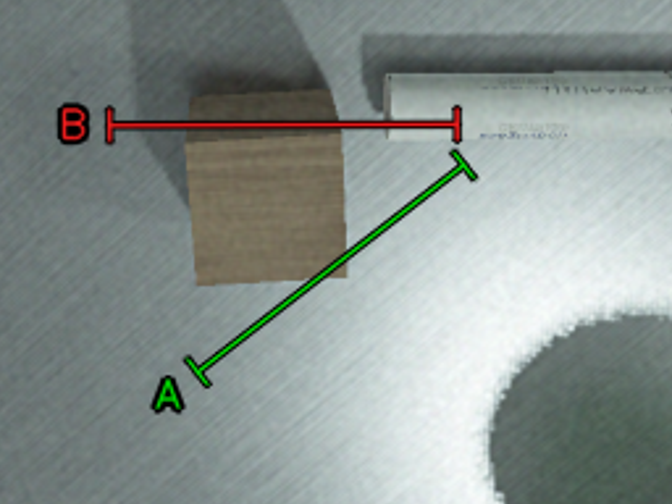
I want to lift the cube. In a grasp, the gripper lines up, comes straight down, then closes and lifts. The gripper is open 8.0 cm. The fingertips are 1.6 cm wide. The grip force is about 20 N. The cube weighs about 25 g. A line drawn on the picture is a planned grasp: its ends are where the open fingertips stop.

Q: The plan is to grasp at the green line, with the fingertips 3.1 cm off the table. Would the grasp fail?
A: Yes.
